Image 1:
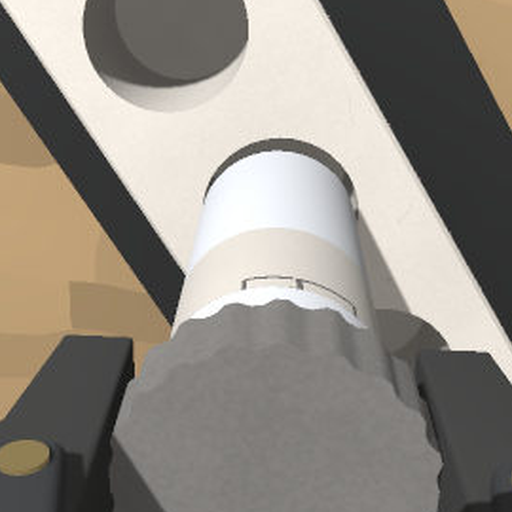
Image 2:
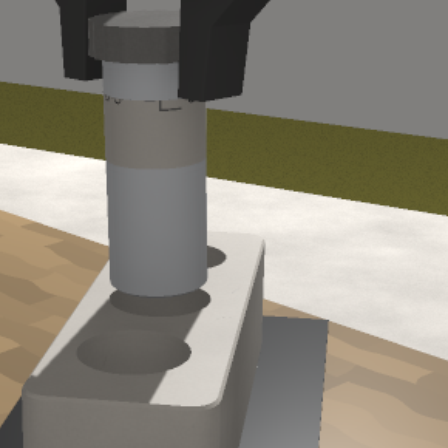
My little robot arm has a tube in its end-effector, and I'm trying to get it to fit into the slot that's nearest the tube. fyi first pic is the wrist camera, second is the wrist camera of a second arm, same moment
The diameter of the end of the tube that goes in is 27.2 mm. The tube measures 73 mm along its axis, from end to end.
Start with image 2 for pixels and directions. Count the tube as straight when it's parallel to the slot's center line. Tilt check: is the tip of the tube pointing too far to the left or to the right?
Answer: right

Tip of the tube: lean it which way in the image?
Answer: Left
